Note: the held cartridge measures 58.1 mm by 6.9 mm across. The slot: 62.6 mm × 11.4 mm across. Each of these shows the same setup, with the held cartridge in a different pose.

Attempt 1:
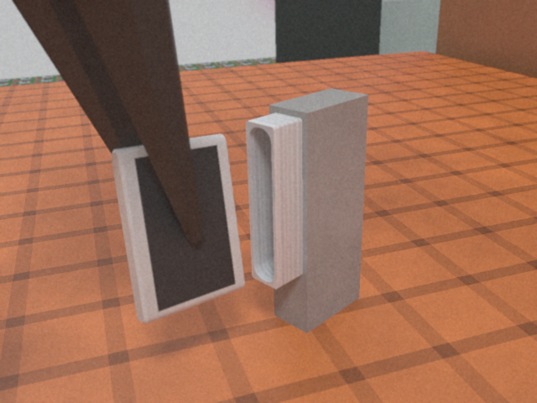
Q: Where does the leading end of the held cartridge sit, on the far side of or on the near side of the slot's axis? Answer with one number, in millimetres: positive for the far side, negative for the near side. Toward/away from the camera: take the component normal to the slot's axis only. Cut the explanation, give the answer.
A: 4.6
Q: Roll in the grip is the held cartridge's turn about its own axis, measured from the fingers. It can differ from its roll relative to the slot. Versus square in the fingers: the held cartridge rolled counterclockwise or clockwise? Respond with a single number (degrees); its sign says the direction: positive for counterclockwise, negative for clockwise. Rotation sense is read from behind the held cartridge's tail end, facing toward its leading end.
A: 14
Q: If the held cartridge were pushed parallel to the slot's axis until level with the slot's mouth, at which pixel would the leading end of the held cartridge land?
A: x=251, y=203
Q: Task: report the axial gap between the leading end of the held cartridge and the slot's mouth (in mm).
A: 10.2

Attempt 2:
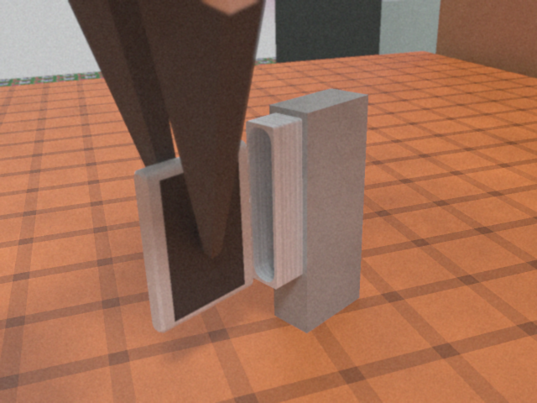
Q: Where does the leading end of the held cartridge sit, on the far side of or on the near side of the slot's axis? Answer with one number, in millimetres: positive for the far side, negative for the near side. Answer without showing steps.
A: -0.3
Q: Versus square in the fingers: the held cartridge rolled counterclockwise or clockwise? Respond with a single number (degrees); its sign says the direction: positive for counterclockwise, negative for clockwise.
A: 15
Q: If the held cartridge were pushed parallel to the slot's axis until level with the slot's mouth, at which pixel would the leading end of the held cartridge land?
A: x=262, y=208
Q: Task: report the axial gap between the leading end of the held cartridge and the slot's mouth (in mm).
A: 8.6

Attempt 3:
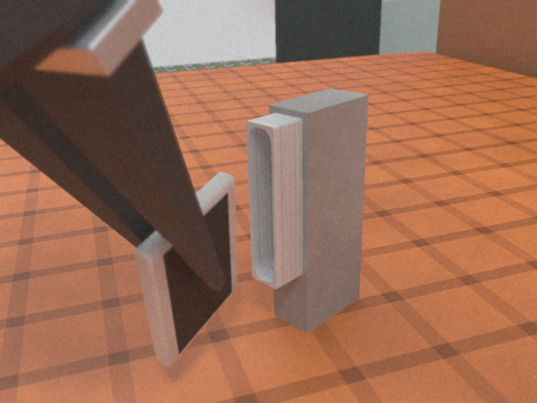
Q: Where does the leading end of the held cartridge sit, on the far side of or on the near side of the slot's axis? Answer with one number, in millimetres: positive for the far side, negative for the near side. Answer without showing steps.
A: 2.1
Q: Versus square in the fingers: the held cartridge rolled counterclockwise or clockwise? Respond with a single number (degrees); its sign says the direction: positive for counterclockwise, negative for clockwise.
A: -14
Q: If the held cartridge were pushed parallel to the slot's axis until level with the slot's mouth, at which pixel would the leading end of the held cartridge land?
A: x=262, y=219
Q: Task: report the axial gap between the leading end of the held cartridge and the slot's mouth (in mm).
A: 16.4

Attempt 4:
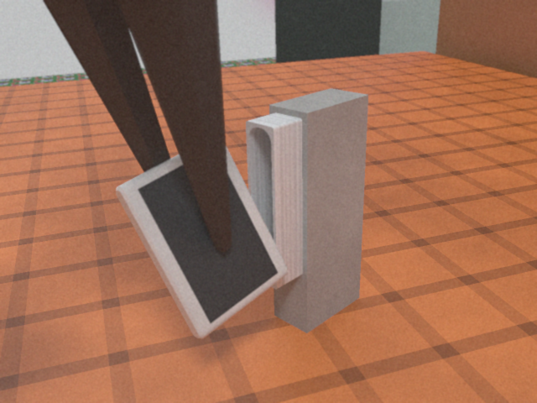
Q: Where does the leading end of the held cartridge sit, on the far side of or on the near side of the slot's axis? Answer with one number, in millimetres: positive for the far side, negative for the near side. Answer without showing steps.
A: -1.6
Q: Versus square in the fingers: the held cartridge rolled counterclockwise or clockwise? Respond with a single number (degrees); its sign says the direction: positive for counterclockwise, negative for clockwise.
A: 25
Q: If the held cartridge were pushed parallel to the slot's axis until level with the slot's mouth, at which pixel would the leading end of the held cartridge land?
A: x=261, y=201
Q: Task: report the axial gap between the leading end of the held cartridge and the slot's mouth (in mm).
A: 4.9

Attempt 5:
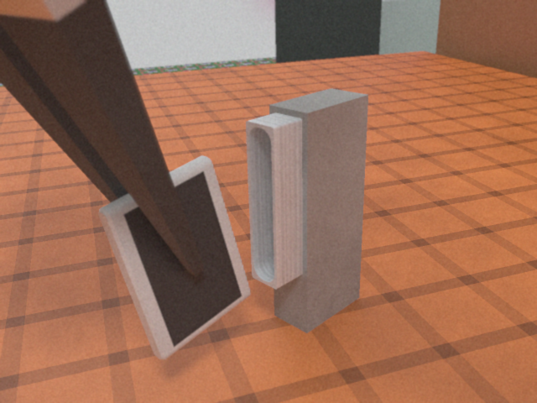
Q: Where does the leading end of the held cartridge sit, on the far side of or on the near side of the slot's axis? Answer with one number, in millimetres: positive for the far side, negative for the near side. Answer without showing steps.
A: 4.2
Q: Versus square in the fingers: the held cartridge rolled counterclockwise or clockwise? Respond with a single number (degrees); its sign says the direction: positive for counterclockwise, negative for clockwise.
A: 8
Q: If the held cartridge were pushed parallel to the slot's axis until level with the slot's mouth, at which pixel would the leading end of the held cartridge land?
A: x=257, y=215
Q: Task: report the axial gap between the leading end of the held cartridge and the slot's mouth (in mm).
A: 14.9
